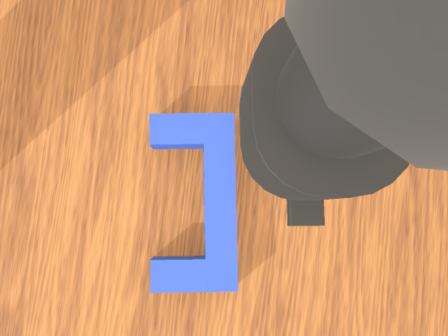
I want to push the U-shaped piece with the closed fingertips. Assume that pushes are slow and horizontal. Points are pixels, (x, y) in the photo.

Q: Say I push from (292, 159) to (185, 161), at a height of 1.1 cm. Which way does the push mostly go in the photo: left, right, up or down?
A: left

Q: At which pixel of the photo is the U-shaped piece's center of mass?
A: (203, 201)

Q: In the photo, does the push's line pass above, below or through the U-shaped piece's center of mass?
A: Above it

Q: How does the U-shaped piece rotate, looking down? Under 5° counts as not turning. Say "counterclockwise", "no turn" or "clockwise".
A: counterclockwise
